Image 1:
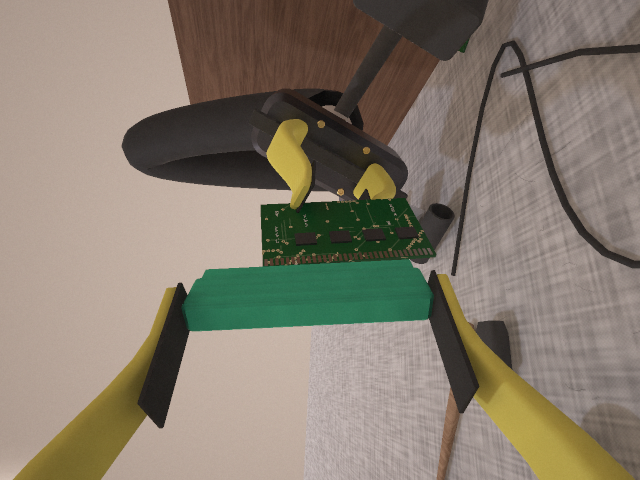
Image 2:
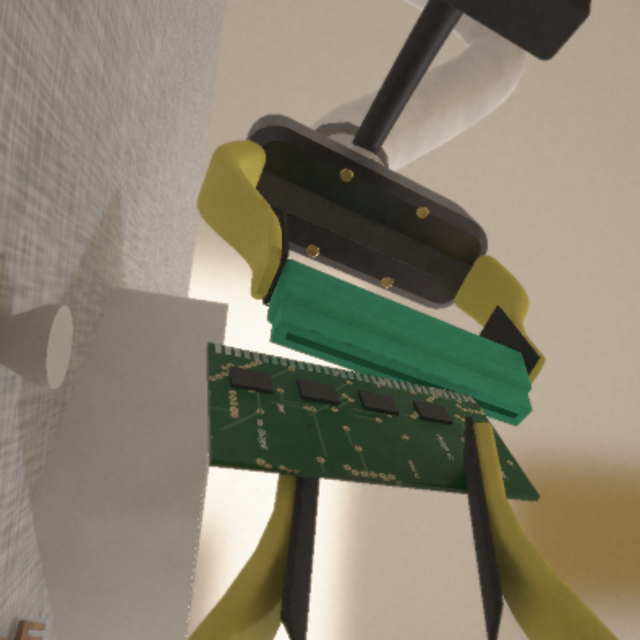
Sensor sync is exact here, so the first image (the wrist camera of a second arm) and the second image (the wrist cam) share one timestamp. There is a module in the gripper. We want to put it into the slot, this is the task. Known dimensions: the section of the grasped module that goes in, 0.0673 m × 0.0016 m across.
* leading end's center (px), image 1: [352, 262]
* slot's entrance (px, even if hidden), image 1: [308, 273]
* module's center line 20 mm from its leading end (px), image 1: [342, 228]
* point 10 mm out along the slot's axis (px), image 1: [308, 259]
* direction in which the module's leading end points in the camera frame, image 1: [0.14, 0.67, -0.72]
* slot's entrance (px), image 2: [412, 379]
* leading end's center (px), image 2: [353, 374]
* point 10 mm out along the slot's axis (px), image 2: [415, 409]
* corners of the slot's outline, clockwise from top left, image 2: [290, 333], [517, 413], [512, 418], [287, 339]
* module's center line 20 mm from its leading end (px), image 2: [374, 424]
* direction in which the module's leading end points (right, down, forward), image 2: [-0.30, -0.54, 0.79]
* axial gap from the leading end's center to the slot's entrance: 5.6 mm
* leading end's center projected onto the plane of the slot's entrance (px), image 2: [353, 357]
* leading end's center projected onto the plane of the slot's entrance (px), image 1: [354, 269]
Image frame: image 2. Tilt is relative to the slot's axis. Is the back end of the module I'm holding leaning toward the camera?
Yes.
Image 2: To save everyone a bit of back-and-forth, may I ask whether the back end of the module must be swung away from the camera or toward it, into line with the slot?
Away
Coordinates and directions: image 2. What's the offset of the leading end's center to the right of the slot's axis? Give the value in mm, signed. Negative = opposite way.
-14.3
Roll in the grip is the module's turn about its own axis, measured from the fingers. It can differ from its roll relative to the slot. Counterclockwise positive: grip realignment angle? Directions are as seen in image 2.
+26°
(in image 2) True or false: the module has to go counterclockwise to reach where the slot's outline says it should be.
False.
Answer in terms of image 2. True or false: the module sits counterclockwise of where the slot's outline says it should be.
True.
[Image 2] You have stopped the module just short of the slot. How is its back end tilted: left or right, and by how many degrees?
Right, 13°
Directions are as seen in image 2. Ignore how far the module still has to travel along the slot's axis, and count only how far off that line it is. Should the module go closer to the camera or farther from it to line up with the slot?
Farther
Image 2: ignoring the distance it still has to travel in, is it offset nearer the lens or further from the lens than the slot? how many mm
nearer the lens, 8.7 mm
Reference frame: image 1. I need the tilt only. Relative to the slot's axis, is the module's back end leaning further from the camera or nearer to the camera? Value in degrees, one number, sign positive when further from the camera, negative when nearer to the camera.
-16
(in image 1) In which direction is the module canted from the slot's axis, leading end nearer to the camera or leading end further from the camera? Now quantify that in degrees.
16 degrees further
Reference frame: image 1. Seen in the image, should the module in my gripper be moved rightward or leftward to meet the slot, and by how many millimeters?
Leftward, 16.8 mm
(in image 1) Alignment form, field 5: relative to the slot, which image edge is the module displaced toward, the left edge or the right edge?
Right edge
